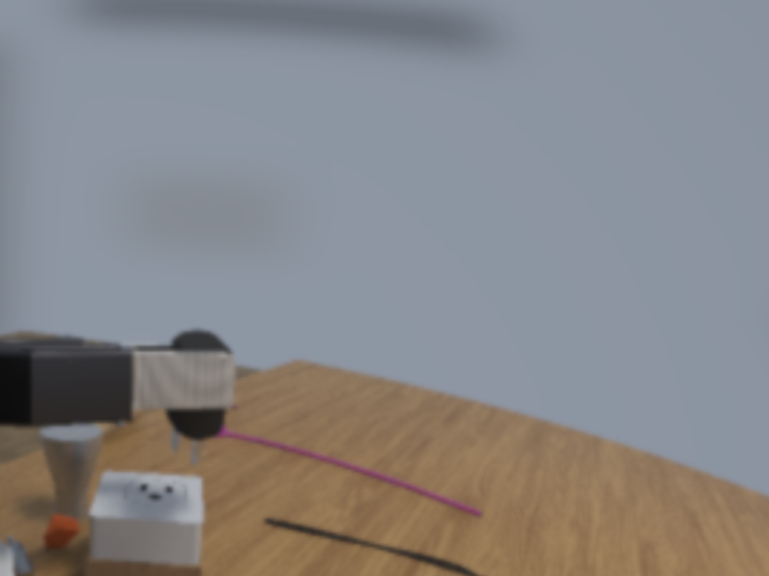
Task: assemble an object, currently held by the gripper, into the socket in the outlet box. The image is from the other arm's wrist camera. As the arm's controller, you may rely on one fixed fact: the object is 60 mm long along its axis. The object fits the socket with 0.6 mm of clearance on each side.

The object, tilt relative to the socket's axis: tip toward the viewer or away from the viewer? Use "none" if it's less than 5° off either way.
away
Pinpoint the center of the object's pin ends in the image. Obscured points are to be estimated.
[190, 454]
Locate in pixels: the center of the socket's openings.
[155, 492]
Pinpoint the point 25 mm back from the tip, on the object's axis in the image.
[195, 411]
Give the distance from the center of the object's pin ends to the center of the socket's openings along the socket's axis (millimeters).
23.8
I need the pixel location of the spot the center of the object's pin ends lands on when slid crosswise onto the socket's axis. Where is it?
[158, 447]
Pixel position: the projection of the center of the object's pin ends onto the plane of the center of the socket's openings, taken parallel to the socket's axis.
[187, 500]
